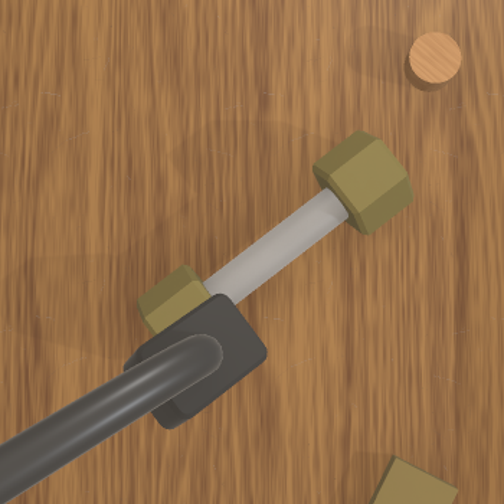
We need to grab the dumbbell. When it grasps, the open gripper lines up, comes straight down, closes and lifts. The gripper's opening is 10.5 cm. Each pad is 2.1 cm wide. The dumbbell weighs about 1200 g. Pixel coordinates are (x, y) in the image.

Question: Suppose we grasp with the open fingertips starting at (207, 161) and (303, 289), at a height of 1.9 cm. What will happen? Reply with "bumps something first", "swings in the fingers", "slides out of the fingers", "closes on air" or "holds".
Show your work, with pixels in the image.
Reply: Way in: clear.
The fingers overlap it by 1.8 cm from their tips.
Width at the pads: 2.4 cm
Once gripped, the pads press on it head-on.
Weight: about 1200 g
Center of mass: (275, 249), 0.1 cm horizontally from the middle of where it's gripped
The pads can hold that.
Answer: holds
